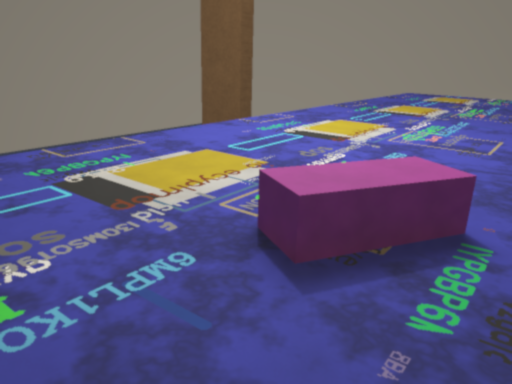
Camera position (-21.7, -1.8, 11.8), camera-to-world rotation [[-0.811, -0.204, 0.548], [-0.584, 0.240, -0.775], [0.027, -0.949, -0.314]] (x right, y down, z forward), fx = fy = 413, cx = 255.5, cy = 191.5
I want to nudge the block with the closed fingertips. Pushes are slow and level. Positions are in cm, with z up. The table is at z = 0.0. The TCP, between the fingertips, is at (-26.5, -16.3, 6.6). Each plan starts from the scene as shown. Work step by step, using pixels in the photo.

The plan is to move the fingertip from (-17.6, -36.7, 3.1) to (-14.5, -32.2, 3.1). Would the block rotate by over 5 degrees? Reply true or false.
Center of mass: (364, 201)
Path: (472, 179) to (414, 184)
The line of the push goes through the center of mass.
That leaves almost no lever to turn it.
Answer: false

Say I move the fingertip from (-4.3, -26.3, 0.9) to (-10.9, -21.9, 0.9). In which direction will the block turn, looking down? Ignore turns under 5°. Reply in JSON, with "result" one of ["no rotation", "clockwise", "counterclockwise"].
Center of mass: (364, 201)
Path: (254, 203) to (300, 246)
Looking along the push, its line passes 6.3 cm right of the center of mass.
Pushing on the right turns it counterclockwise.
Answer: {"result": "counterclockwise"}

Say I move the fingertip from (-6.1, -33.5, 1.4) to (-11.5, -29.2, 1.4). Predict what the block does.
Center of mass: (364, 201)
Path: (319, 181) to (357, 208)
The line of the push goes through the center of mass.
That leaves almost no lever to turn it.
Answer: It slides along with almost no turn.

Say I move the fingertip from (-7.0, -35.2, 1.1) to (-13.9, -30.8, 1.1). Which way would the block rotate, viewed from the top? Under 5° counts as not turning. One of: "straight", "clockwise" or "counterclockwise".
Center of mass: (364, 201)
Path: (336, 182) to (397, 213)
Looking along the push, its line passes 2.8 cm left of the center of mass.
Pushing on the left turns it clockwise.
Answer: clockwise

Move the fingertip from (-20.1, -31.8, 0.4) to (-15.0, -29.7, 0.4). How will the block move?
Center of mass: (364, 201)
Path: (492, 239) to (407, 230)
Looking along the push, its line passes 0.2 cm left of the center of mass.
The fingertip meets that side 55° from head-on, so it slides along it, and the force ends up right of the center of mass.
That turns it counterclockwise.
Answer: It slides, and turns counterclockwise by about 15° (seen from above).

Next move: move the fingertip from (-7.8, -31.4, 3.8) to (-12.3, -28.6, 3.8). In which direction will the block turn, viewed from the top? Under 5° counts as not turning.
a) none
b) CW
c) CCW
Center of mass: (364, 201)
Path: (328, 162) to (369, 180)
The line of the push goes through the center of mass.
That leaves almost no lever to turn it.
Answer: a
